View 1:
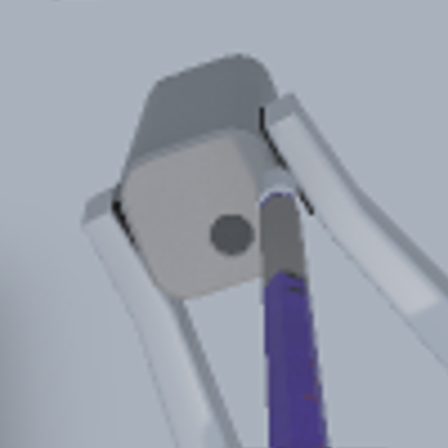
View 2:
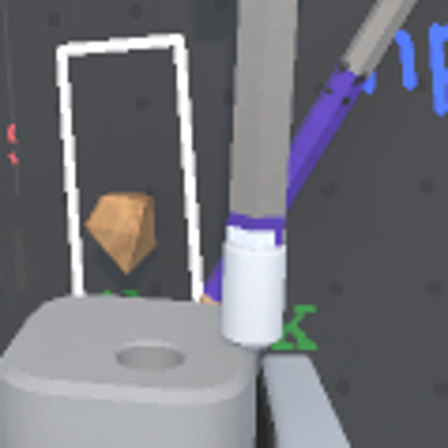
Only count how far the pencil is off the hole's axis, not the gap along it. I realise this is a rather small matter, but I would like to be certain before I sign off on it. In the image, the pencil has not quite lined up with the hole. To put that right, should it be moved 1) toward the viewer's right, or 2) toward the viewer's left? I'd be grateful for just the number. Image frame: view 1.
2
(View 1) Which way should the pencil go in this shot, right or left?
It should go left.
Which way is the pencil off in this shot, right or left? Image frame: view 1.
It's off to the right.
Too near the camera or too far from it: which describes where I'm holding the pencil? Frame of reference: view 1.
Too near the camera.
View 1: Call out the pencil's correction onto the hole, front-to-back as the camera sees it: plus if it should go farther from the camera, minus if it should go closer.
+10 mm
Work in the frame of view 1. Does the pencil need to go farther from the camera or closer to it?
Farther from the camera, by 10 mm.
